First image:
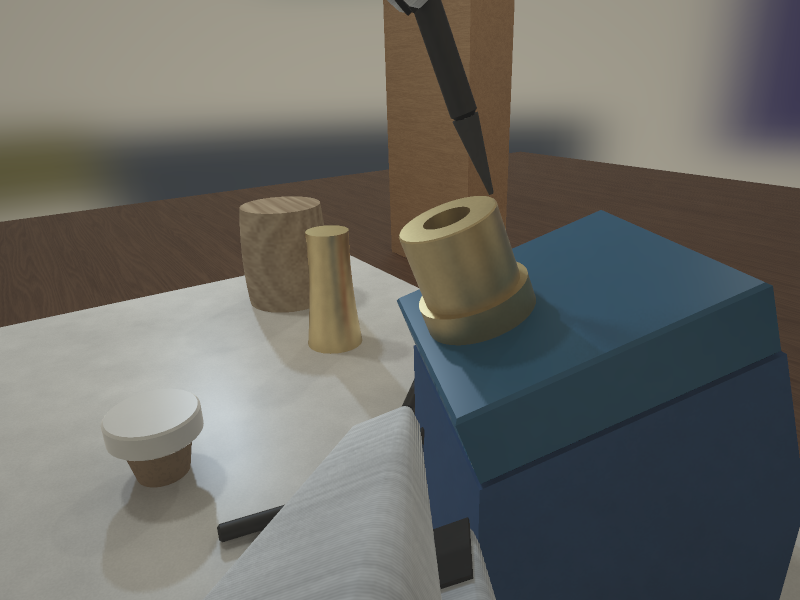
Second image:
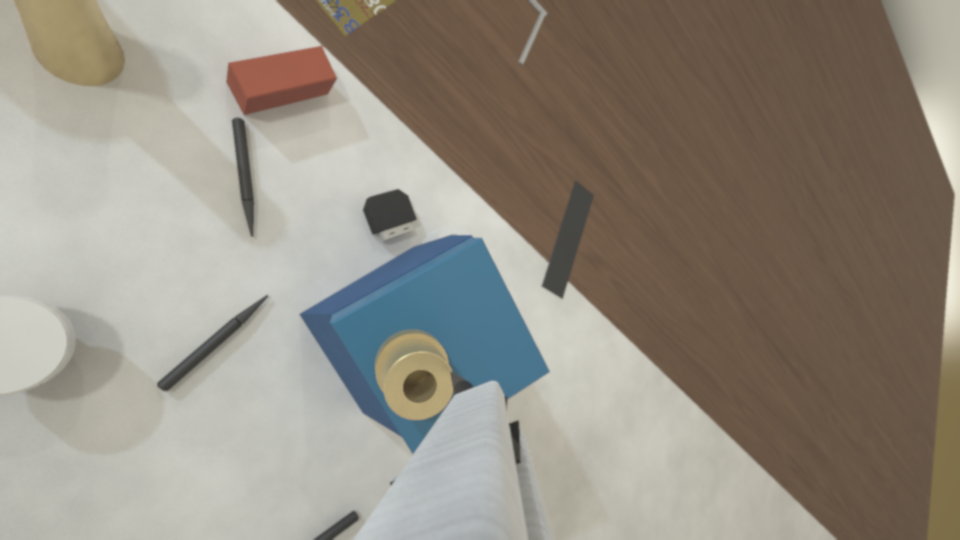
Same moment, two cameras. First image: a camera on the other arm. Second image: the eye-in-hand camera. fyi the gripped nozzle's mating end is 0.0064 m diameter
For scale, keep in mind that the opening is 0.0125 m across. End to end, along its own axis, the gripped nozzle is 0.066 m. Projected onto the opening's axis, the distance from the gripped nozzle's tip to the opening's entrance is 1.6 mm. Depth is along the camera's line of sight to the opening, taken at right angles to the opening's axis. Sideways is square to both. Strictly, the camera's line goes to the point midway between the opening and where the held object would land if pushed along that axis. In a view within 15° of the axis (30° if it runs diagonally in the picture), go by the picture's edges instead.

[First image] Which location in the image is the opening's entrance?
[446, 217]
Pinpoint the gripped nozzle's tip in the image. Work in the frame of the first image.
[491, 193]
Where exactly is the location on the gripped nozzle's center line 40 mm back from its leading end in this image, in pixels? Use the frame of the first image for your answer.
[434, 28]
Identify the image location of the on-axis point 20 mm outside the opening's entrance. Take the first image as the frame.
[418, 142]
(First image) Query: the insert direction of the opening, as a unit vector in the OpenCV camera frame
[0.36, 0.85, 0.39]
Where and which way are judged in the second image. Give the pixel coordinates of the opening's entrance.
[420, 386]
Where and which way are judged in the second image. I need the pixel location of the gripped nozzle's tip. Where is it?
[451, 373]
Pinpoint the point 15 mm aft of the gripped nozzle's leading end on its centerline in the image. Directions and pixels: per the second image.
[460, 385]
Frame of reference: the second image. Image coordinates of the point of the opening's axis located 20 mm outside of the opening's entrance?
[428, 407]
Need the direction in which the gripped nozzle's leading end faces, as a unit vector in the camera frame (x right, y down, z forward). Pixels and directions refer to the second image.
[-0.24, -0.06, 0.97]
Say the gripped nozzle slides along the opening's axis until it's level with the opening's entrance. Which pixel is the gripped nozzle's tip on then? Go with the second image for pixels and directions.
[451, 372]
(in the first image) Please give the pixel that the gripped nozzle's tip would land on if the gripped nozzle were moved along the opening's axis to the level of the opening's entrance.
[493, 199]
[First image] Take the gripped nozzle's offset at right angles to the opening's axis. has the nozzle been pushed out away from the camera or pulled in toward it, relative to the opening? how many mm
pushed out away from the camera, 0.9 mm
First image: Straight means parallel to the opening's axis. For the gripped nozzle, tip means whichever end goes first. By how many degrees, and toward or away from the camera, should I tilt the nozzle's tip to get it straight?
3 degrees, away from the camera.
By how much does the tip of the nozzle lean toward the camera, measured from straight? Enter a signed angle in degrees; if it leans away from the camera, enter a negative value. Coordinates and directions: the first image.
3°
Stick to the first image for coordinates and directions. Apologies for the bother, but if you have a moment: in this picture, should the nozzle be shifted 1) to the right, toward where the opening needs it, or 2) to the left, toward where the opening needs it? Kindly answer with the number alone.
2
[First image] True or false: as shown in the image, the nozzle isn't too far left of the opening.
True
